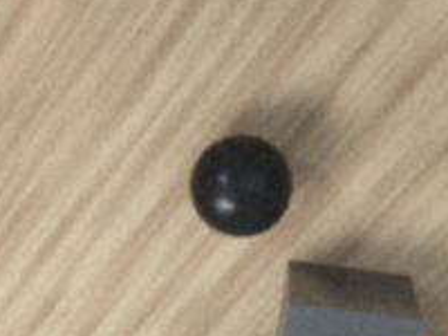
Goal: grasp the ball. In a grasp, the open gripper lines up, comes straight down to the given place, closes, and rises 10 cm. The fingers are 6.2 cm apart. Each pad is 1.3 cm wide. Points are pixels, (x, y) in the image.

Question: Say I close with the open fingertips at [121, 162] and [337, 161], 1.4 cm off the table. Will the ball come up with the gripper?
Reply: Yes.
